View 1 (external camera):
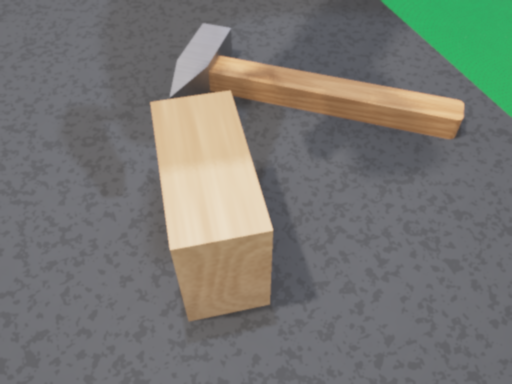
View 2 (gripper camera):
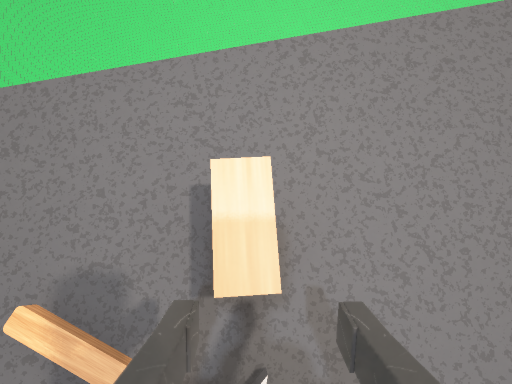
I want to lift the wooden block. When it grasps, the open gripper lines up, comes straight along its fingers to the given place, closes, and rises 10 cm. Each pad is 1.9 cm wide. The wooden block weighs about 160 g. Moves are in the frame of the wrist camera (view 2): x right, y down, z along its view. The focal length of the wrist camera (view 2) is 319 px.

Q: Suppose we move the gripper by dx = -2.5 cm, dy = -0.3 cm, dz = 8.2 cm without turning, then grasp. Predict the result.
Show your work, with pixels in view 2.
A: Open fingertips: (183, 269) and (271, 270)
Their height above the table: 4.7 cm
Way in: a finger hits the wooden block at (274, 293).
Answer: A finger hits the wooden block on the way in.
